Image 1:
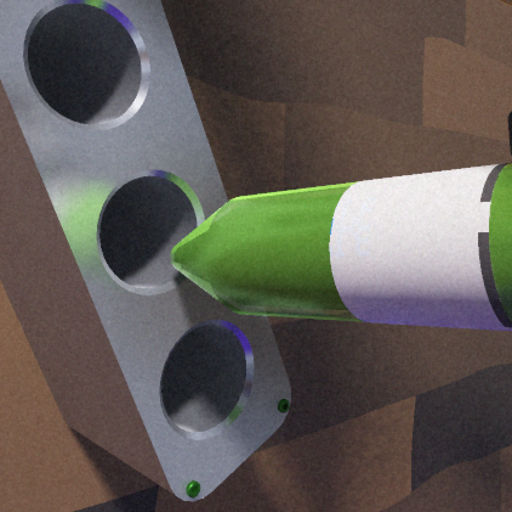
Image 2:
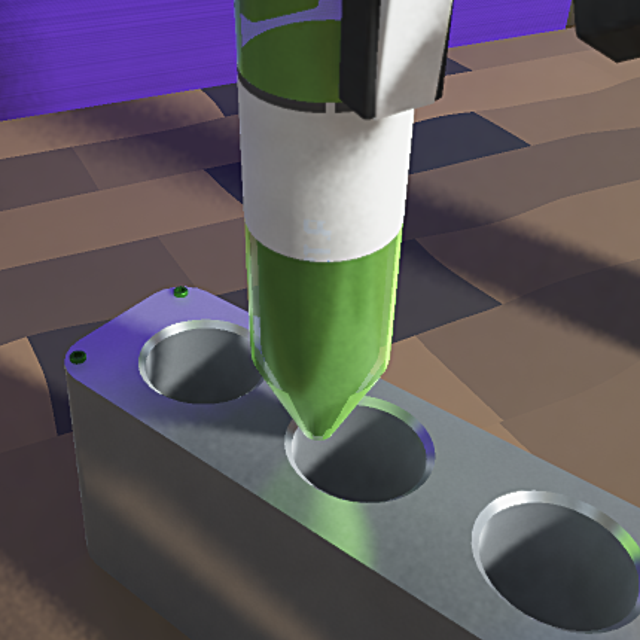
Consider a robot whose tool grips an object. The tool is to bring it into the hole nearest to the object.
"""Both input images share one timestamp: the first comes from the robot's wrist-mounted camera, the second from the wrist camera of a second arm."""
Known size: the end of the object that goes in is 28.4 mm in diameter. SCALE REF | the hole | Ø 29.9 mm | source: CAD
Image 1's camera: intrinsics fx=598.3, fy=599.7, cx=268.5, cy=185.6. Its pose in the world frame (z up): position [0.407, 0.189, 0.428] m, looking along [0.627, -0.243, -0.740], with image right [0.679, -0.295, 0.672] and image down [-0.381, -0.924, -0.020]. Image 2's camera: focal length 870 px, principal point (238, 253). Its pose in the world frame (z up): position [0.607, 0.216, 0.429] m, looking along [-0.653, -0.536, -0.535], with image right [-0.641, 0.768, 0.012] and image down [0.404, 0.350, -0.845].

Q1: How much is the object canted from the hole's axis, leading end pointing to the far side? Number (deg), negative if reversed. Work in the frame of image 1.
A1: -5.2
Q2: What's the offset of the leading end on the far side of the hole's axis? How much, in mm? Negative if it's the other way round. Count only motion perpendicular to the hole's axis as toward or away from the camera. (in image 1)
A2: 7.6
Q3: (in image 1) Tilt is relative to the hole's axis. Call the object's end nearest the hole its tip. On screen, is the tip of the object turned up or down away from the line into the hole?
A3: down
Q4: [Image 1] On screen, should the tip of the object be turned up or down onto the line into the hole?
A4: up
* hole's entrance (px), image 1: (154, 232)
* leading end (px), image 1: (180, 256)
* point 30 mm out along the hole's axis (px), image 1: (224, 237)
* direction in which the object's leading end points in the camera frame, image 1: [-0.74, 0.10, 0.66]
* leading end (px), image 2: (317, 427)
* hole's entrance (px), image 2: (359, 445)
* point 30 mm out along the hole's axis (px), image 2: (372, 337)
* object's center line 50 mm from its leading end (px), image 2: (322, 254)
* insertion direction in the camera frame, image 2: [-0.01, 0.84, 0.53]
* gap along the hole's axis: 2.2 mm
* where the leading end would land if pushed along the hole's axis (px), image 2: (317, 435)
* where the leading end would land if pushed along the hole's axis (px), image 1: (176, 256)
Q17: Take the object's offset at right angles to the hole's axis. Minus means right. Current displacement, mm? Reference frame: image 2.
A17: 9.5 mm
